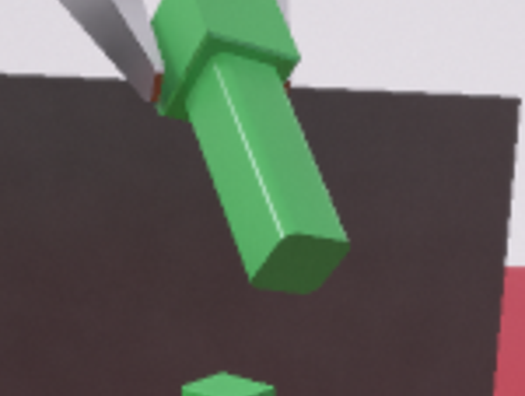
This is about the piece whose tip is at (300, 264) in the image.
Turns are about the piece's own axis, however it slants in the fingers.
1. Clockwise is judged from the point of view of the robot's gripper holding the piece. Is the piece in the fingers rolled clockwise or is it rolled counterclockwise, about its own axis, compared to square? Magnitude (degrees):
counterclockwise, 15°
